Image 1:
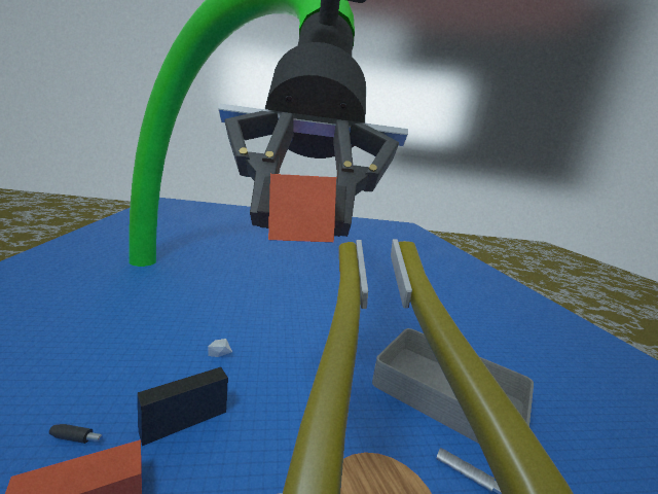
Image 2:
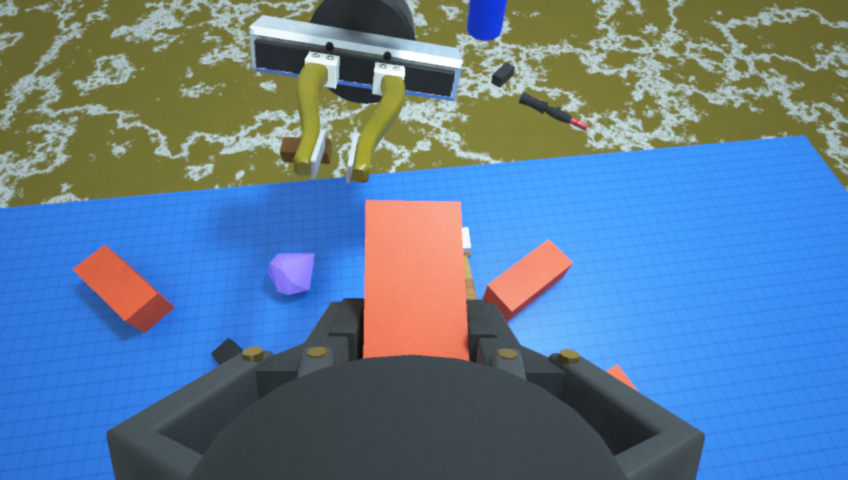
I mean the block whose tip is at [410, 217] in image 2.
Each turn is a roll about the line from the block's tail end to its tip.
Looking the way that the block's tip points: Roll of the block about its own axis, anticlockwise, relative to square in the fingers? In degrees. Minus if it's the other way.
-4
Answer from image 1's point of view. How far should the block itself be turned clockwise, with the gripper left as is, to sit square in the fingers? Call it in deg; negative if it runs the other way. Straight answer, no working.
4
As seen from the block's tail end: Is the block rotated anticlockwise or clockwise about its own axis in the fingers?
Clockwise
